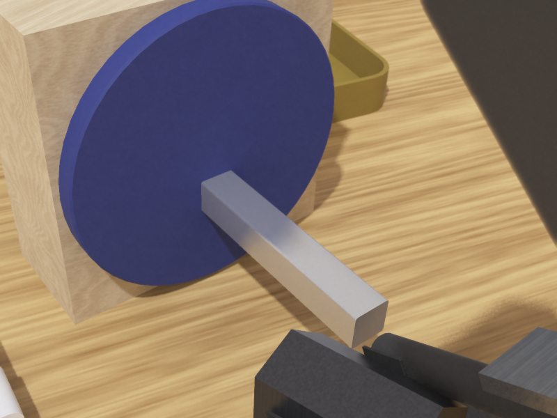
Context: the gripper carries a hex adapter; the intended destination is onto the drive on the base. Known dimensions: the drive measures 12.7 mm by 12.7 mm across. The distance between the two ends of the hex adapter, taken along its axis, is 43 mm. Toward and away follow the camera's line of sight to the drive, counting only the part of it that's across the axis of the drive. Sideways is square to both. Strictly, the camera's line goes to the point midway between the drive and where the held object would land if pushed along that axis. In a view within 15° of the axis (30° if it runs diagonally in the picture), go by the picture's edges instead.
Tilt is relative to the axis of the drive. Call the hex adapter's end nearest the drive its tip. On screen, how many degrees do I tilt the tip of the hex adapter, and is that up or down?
14.2°, up
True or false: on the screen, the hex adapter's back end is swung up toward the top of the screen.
True
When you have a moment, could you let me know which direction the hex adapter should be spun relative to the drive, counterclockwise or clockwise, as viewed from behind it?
Counterclockwise
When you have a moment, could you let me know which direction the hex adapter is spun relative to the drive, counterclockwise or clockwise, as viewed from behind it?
Clockwise
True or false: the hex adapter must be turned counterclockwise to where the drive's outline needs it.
True
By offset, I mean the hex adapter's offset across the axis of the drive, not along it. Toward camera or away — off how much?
21.2 mm toward the camera.
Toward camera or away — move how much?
21.2 mm away from the camera.
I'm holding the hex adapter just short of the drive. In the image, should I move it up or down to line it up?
up
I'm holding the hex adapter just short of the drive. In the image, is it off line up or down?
down
